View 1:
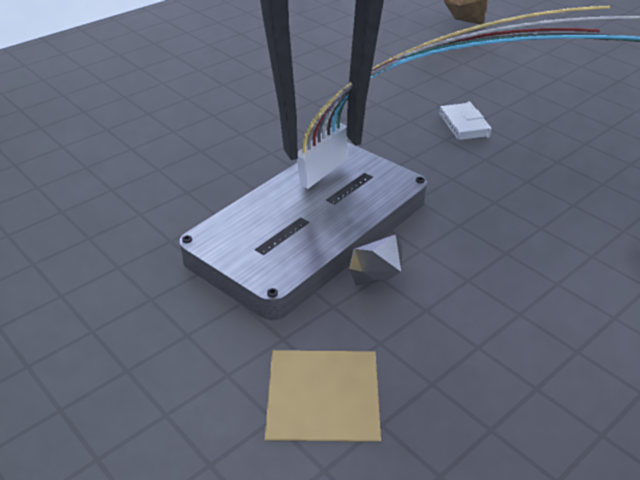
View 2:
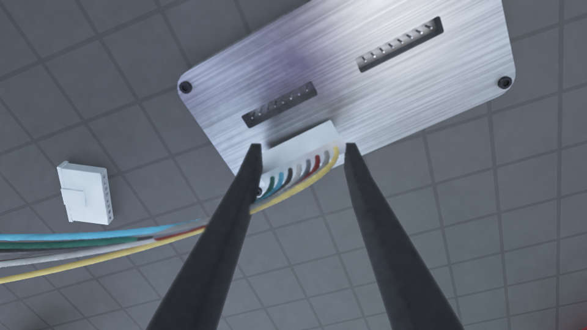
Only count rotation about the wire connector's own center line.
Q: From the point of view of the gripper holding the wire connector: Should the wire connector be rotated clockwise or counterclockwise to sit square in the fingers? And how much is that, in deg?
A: 25.1° clockwise
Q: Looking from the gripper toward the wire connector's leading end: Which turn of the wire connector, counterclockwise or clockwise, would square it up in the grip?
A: clockwise
